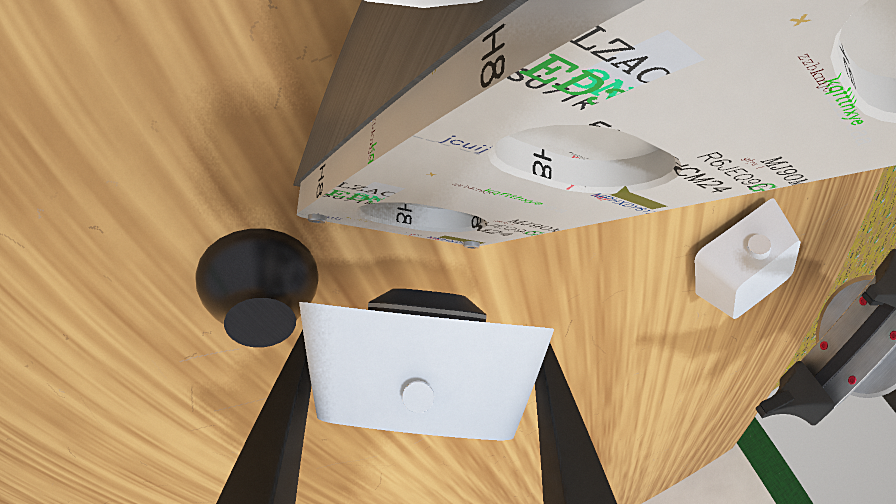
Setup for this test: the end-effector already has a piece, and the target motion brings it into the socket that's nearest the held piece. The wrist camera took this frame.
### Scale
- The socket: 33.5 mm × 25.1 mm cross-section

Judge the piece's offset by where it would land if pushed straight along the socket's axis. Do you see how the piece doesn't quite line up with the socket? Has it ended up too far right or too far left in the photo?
It's ended up too far right.

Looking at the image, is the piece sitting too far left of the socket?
No

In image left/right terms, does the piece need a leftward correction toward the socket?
Yes

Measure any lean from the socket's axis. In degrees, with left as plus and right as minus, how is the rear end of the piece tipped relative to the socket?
+2°

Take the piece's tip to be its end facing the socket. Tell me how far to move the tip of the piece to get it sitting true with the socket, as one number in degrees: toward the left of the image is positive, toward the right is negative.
2°
